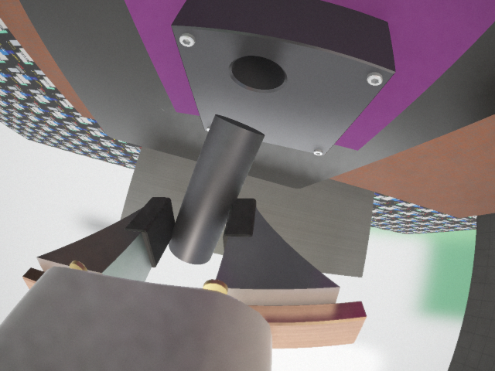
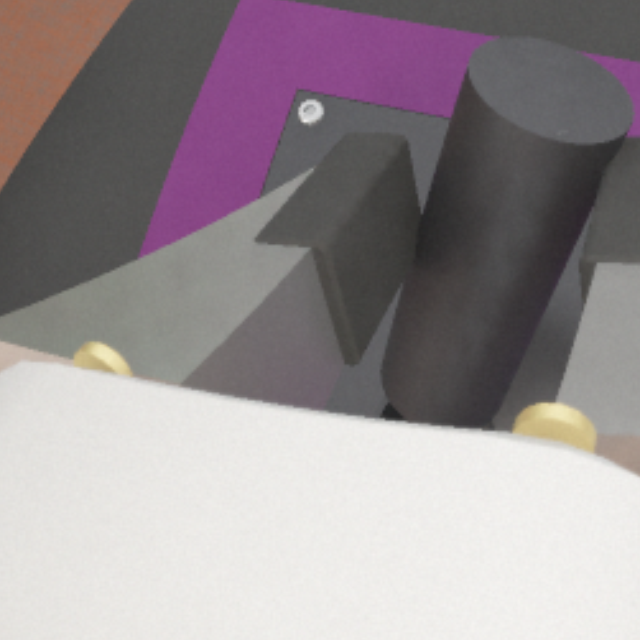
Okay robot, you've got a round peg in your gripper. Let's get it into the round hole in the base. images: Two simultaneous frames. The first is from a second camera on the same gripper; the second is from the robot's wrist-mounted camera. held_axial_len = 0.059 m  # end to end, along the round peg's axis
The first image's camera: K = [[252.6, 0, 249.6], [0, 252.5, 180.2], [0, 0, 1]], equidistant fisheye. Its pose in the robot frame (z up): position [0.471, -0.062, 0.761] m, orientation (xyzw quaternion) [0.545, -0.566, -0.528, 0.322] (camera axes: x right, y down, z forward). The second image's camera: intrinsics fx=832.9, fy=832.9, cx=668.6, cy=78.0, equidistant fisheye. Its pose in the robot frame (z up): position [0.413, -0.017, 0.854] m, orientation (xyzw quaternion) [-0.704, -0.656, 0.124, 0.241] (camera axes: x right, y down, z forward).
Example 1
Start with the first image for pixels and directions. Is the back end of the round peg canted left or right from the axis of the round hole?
left

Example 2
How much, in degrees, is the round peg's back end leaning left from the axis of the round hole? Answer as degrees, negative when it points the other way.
+9

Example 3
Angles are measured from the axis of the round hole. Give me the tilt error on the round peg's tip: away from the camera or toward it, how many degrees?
Toward the camera, 30°

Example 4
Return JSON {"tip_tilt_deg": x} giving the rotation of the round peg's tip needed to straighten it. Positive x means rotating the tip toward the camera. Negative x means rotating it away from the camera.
{"tip_tilt_deg": -30}

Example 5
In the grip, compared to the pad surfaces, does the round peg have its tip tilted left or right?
right

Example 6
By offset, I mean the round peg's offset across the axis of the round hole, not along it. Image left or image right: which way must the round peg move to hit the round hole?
Image right

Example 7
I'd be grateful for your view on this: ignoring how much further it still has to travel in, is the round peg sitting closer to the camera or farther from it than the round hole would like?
farther

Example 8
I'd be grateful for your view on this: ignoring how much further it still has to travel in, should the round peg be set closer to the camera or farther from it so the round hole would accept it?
closer
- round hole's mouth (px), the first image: [257, 75]
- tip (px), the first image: [240, 124]
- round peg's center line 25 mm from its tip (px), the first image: [215, 183]
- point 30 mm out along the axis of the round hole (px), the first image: [239, 147]
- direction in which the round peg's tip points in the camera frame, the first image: [0.39, -0.88, -0.27]
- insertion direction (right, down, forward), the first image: [0.21, -0.95, 0.24]
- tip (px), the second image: [442, 380]
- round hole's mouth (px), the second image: [432, 435]
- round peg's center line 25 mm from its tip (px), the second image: [478, 280]
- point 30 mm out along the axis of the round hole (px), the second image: [405, 415]
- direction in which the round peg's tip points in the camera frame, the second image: [-0.38, 0.80, 0.47]
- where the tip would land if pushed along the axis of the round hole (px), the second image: [454, 396]
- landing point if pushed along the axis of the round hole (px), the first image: [250, 86]
